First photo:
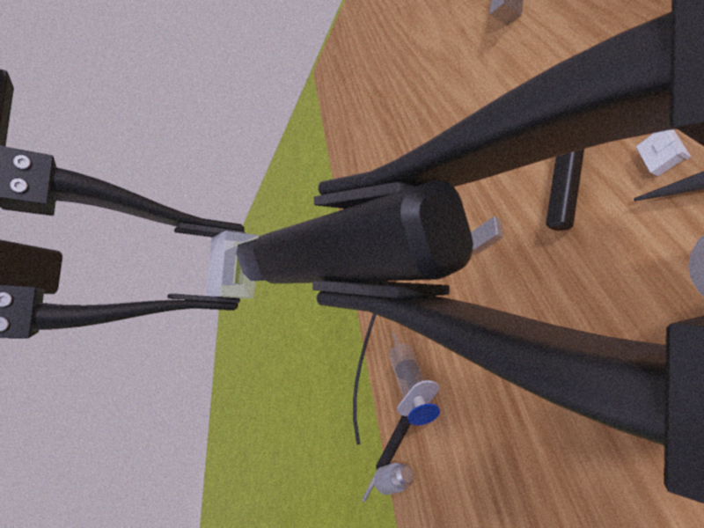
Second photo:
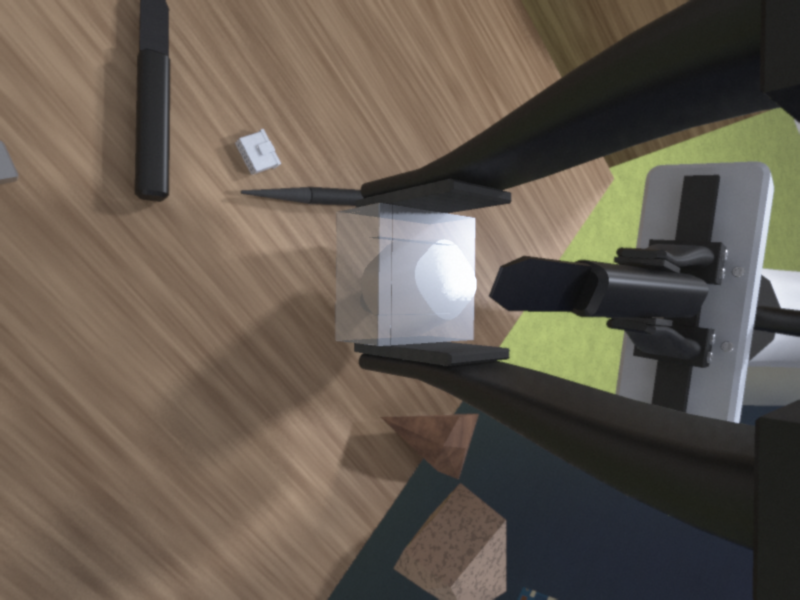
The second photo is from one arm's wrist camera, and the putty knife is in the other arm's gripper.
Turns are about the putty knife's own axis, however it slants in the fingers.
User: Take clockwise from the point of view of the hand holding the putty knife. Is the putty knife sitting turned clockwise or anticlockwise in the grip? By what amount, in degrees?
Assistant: Anticlockwise, 19.6°
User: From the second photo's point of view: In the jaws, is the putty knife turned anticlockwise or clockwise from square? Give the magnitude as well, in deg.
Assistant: Clockwise, 19.6°
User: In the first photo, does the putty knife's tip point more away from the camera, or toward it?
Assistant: Away
